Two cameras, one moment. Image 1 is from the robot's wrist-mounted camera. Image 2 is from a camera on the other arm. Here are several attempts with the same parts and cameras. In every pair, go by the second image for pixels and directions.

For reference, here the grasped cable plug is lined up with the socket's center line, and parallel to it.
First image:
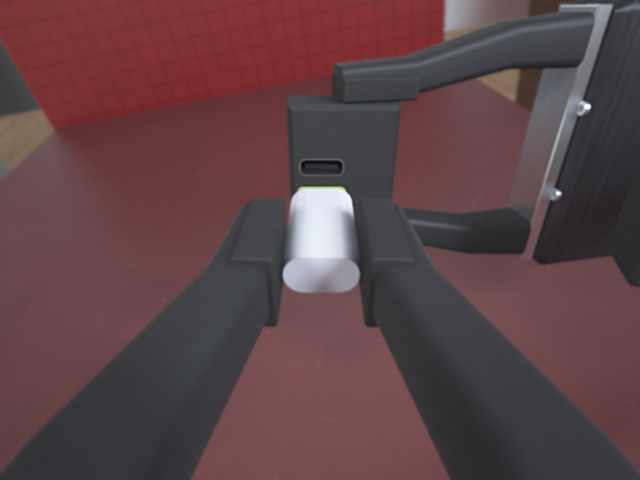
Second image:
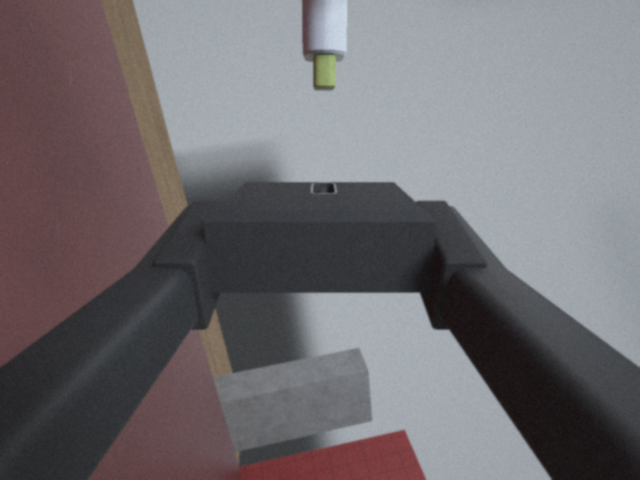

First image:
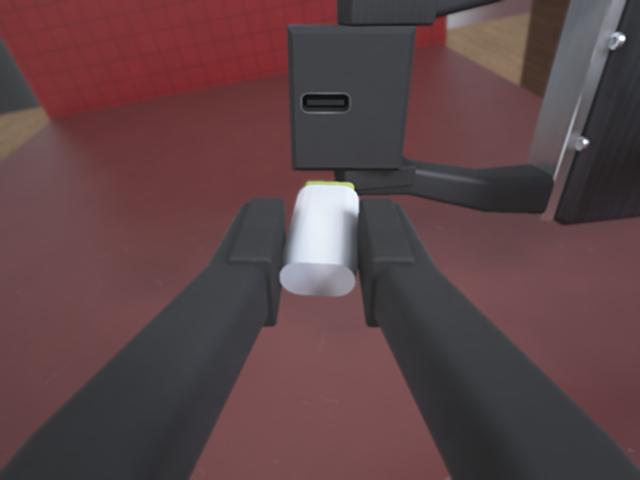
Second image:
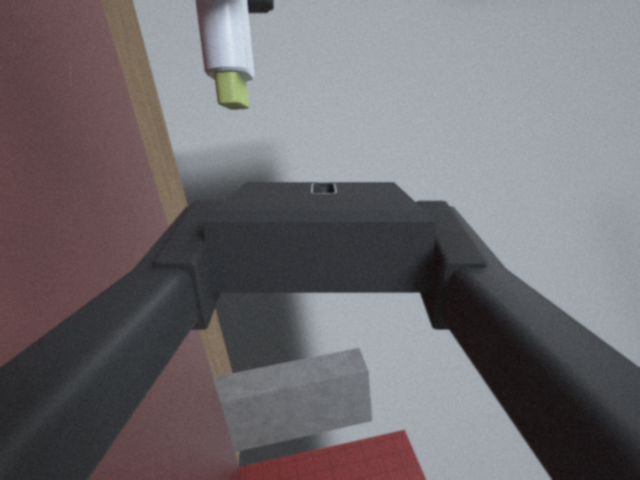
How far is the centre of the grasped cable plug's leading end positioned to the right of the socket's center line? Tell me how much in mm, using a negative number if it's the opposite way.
-20.5
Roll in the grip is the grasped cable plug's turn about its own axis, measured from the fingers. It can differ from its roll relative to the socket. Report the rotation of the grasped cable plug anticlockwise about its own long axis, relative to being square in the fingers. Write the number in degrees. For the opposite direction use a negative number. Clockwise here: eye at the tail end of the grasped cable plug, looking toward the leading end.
0
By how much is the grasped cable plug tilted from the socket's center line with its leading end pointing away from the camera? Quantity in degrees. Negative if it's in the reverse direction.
-5
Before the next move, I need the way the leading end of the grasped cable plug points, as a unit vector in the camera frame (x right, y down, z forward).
[0.07, 0.97, 0.23]
